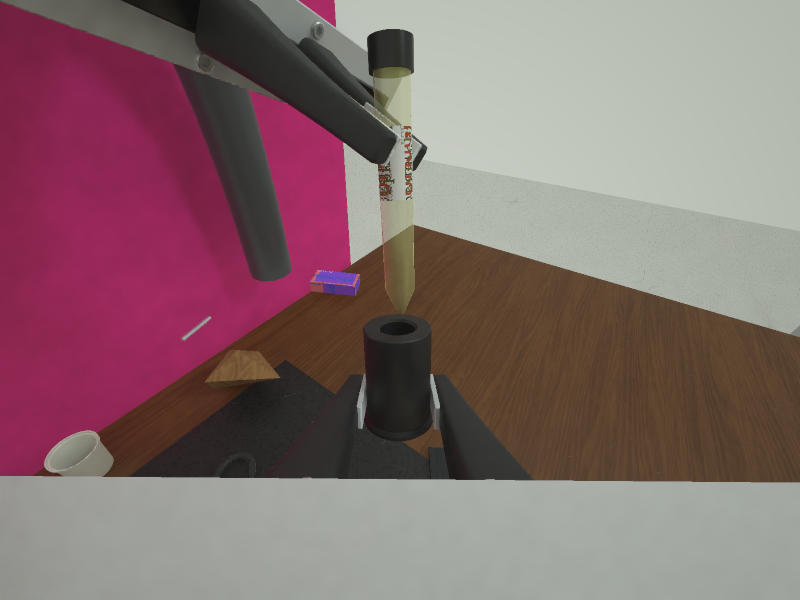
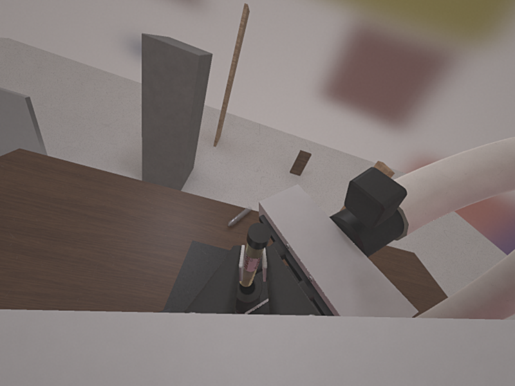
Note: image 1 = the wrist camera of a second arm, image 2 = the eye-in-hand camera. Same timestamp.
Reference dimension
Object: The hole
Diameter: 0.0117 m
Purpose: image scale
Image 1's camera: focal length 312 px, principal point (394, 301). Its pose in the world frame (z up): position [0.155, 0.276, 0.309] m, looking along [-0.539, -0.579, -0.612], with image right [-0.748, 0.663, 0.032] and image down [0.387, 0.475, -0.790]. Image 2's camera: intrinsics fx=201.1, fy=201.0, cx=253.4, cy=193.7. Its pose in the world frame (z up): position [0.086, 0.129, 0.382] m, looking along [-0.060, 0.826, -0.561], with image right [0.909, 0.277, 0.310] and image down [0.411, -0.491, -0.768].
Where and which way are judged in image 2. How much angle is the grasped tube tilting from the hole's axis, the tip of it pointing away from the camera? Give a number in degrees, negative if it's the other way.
-0.6
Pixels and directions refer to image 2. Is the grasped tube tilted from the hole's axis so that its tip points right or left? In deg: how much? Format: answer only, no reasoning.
Left, 3.5 deg
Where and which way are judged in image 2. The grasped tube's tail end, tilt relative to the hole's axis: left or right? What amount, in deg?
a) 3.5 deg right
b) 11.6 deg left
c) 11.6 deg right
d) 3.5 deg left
a
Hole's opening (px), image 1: (397, 326)
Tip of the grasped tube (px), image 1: (400, 312)
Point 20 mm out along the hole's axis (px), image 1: (396, 268)
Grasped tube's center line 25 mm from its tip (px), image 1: (398, 237)
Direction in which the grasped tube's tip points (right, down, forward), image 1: [0.04, 0.92, 0.39]
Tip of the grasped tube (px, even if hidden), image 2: (244, 283)
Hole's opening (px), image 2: (247, 286)
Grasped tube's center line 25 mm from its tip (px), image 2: (248, 271)
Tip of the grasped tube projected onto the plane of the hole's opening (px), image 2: (244, 285)
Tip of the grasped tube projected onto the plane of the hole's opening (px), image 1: (401, 324)
